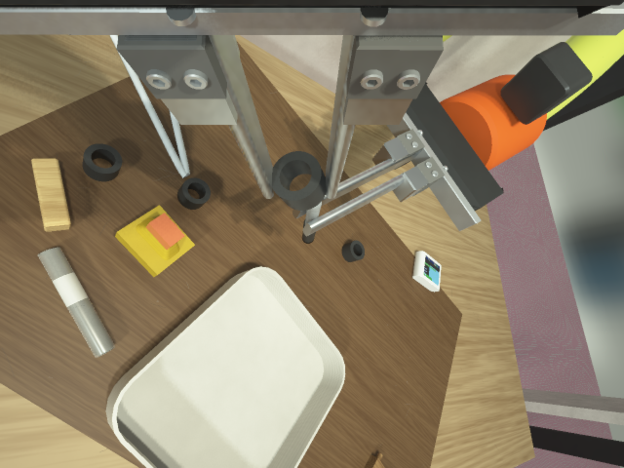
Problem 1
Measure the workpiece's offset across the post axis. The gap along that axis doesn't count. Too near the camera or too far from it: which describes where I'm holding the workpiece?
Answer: Too far from it.
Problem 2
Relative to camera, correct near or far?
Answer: Near
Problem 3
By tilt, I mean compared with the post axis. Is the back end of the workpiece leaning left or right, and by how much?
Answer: Left, 15.9°
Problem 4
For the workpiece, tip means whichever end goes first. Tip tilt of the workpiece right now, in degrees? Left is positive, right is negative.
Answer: -15.9°
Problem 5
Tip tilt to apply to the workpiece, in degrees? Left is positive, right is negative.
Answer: +15.9°
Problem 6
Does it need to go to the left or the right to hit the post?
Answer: right
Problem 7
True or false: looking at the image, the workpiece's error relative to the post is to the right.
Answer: False
